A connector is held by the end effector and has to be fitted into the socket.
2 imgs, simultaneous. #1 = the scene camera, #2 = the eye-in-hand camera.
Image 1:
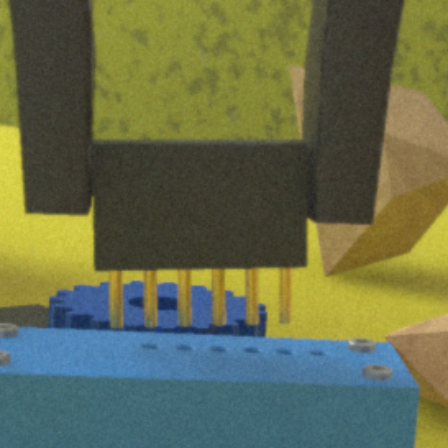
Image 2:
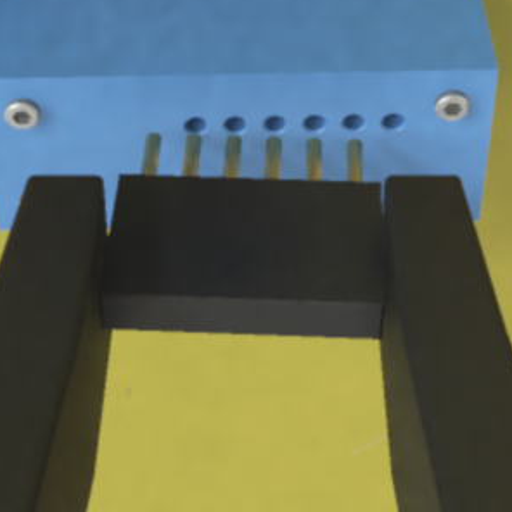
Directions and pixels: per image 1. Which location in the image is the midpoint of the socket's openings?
(235, 349)

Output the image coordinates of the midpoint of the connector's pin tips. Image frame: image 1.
(201, 324)

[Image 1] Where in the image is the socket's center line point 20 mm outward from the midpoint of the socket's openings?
(244, 221)

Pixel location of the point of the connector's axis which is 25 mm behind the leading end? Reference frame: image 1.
(200, 161)

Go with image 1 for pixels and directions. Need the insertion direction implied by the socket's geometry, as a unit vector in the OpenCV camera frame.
[-0.09, 0.98, 0.17]

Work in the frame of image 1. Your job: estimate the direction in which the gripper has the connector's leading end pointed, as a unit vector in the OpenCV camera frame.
[-0.02, 0.98, 0.19]

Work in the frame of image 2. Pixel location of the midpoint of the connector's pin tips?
(253, 141)

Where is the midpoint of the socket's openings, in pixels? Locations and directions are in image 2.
(294, 124)

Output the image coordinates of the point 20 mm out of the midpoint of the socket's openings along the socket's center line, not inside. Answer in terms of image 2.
(302, 242)

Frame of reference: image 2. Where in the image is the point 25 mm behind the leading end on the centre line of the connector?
(242, 296)

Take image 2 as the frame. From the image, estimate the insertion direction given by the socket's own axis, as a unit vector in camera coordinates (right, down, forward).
[-0.03, -0.59, 0.81]

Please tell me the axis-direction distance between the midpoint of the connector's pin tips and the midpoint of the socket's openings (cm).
0.36 cm

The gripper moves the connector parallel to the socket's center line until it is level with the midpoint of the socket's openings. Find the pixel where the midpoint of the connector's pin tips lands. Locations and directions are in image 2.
(253, 121)

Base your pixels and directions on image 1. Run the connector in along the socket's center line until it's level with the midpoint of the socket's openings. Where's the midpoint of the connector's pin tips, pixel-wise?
(200, 347)

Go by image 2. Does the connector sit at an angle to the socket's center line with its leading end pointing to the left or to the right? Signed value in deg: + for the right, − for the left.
+4.1

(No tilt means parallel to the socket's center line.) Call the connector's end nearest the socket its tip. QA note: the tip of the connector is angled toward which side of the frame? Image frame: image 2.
Right

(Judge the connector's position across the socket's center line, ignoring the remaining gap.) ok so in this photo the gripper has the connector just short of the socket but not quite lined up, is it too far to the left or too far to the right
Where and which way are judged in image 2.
too far to the left

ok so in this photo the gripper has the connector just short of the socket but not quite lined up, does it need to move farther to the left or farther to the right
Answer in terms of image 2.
farther to the right

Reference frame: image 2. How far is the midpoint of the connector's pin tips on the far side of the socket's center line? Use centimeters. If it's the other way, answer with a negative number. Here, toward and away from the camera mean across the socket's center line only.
-0.09

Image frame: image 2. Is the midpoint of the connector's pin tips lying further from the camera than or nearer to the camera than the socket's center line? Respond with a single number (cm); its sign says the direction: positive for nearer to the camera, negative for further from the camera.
+0.09

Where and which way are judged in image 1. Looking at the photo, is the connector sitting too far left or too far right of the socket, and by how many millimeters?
Too far left, 5.4 mm
